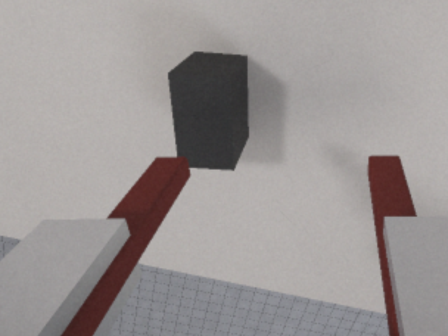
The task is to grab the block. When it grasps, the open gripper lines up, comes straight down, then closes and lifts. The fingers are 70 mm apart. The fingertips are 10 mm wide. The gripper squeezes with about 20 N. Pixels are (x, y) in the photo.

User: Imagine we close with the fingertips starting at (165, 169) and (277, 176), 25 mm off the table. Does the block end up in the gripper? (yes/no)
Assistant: no
